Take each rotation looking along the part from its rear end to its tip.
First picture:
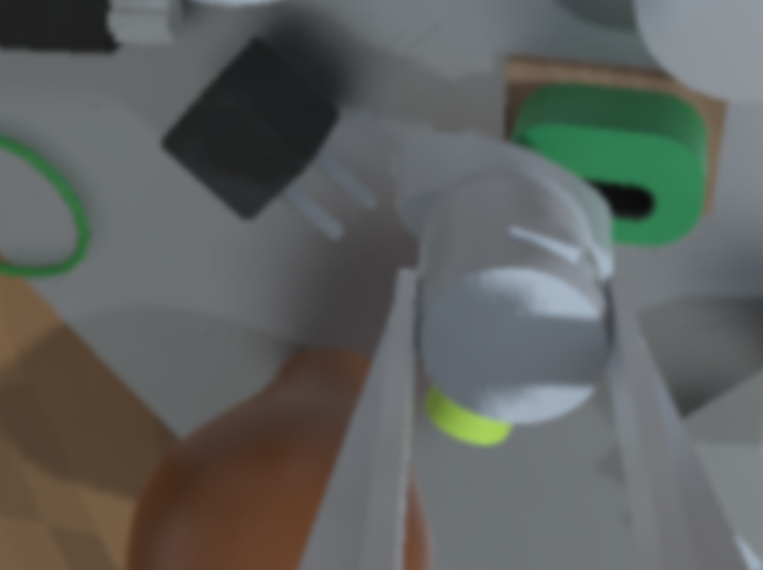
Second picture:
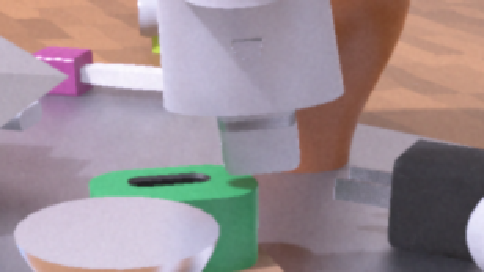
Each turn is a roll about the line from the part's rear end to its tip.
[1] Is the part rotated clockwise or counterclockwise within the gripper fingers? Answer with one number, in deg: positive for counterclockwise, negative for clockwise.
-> -18
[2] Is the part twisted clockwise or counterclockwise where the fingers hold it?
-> clockwise
